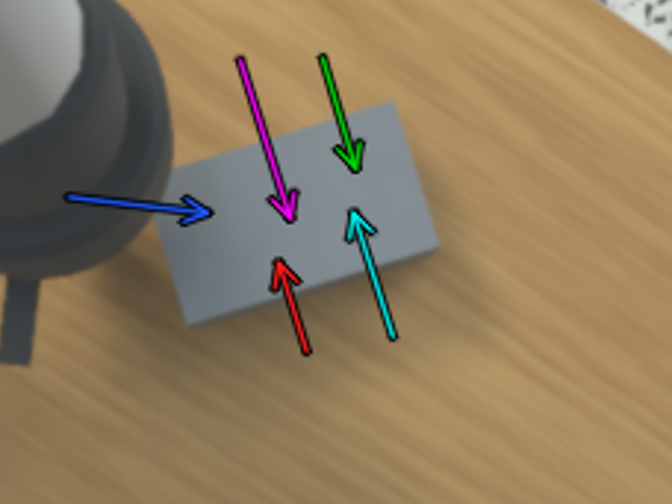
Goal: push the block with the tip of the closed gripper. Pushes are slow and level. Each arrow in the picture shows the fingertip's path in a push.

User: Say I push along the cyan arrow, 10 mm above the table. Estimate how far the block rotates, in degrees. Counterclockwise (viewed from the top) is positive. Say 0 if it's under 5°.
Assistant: 29
